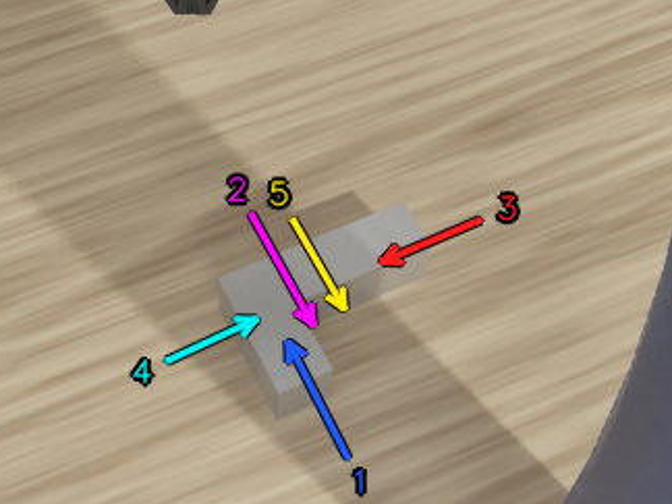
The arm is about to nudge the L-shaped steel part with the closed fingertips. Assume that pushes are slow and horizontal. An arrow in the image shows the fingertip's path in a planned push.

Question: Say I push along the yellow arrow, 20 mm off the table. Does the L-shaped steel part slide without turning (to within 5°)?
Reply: No.
